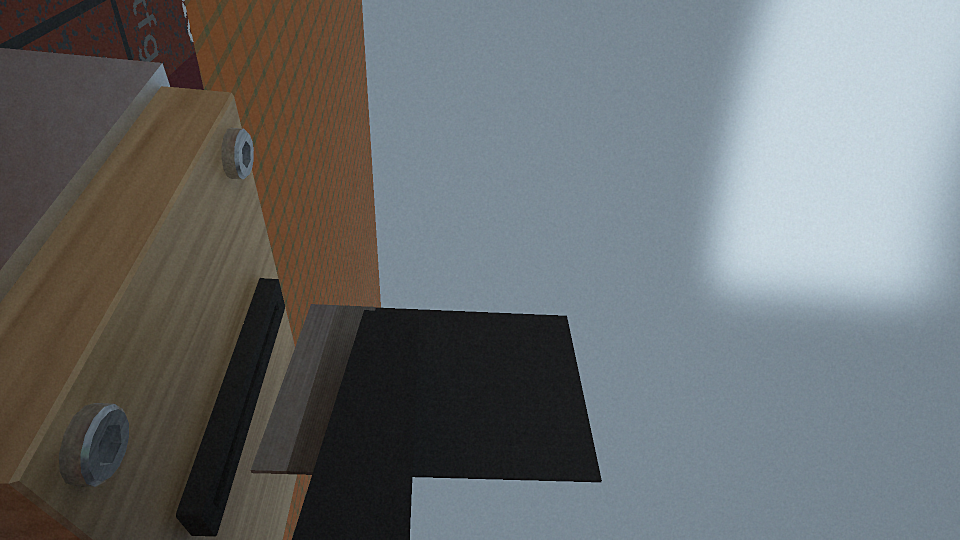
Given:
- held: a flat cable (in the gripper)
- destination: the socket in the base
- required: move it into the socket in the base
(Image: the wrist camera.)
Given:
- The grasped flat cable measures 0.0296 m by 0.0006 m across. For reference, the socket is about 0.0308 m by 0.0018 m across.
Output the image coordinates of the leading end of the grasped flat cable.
(285, 375)

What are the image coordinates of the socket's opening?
(251, 392)

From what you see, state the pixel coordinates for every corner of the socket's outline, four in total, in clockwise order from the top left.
(276, 302), (278, 309), (218, 506), (214, 500)

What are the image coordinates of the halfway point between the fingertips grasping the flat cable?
(391, 341)

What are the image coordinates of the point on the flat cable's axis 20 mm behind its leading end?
(434, 380)

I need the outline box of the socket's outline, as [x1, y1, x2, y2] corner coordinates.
[214, 302, 278, 506]

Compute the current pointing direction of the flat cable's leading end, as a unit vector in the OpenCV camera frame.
[-1.00, -0.05, -0.05]

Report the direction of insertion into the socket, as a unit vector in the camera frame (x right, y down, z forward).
[-0.99, -0.07, -0.07]

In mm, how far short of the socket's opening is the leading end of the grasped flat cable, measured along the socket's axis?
5.6 mm

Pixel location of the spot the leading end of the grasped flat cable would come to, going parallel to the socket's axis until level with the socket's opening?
(243, 373)

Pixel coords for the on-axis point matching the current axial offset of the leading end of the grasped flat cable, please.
(291, 394)

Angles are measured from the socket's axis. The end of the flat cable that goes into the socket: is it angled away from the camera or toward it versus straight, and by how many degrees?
Away from the camera, 2°

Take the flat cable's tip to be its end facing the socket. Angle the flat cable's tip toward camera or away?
toward

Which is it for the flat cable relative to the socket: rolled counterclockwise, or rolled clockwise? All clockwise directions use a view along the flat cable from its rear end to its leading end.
clockwise

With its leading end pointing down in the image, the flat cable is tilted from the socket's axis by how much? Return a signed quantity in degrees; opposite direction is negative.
+1

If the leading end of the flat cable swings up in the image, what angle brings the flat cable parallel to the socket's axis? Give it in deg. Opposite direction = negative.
+1

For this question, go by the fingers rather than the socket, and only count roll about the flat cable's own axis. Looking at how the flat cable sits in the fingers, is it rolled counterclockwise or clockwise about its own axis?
clockwise

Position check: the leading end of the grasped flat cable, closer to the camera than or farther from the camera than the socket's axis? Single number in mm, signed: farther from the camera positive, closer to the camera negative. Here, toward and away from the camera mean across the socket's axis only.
-4.4
